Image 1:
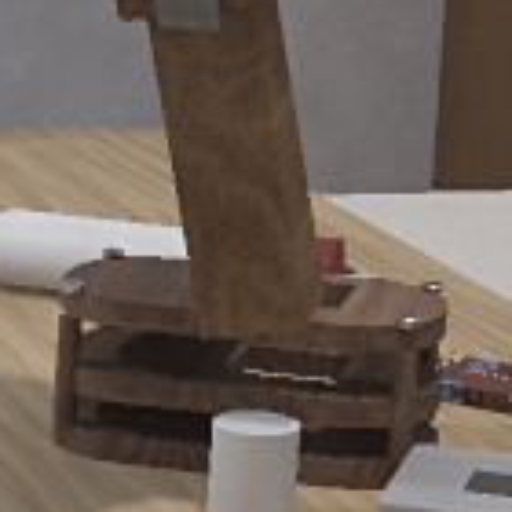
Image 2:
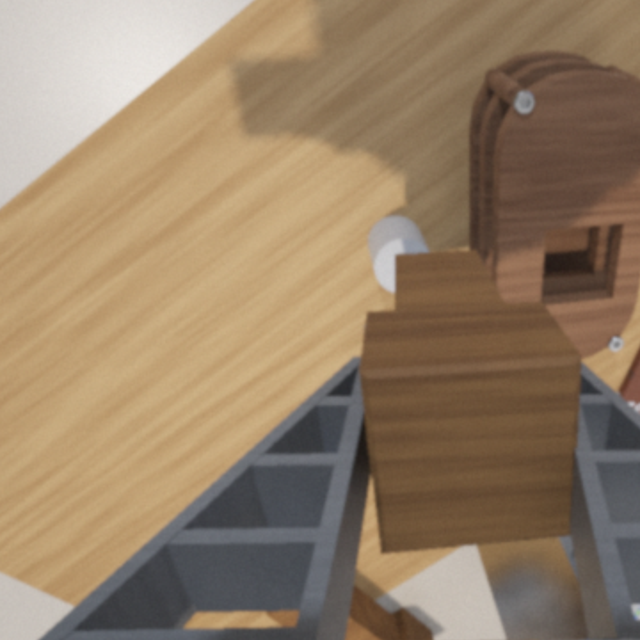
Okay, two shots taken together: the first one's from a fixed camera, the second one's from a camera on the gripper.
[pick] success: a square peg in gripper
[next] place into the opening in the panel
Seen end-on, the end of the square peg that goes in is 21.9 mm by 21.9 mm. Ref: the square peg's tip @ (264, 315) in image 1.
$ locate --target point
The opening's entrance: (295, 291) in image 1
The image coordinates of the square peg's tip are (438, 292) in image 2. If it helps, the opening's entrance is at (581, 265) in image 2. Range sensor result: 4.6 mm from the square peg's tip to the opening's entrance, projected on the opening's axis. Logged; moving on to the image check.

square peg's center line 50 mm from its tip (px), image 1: (224, 78)
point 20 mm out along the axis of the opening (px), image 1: (301, 200)
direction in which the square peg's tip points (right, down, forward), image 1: [0.16, 0.98, 0.11]
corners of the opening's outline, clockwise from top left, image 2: (545, 229), (623, 223), (612, 298), (540, 305)
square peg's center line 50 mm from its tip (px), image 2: (451, 353)
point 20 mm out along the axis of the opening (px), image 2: (607, 296)
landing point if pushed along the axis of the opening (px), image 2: (434, 284)
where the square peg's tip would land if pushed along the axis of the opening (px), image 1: (262, 337)

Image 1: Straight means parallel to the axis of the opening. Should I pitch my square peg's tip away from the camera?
No.

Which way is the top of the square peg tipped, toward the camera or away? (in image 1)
toward

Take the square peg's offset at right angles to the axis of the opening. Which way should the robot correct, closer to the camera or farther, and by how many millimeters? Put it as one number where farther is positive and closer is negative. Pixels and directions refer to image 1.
+43.4 mm

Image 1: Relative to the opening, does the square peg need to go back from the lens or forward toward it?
Back from the lens, 43.4 mm.

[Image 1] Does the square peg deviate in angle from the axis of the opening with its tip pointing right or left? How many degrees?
right, 13 deg

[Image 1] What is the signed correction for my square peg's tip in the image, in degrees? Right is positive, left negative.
-13°

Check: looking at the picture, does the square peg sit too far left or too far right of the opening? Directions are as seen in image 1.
Too far left

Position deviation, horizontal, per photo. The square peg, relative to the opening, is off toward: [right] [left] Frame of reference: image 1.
Left
